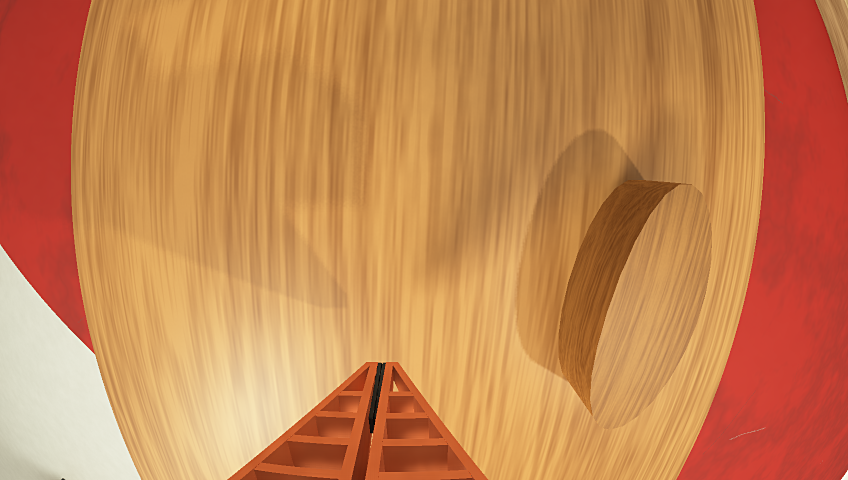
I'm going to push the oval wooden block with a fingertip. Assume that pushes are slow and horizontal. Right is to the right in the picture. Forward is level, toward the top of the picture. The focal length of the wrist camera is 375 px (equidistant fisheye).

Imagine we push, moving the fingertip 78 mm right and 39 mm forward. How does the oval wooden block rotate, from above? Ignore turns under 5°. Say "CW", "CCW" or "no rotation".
CW

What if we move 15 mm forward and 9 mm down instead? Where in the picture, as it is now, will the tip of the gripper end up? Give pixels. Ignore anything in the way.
[382, 307]

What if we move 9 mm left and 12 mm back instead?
[352, 401]
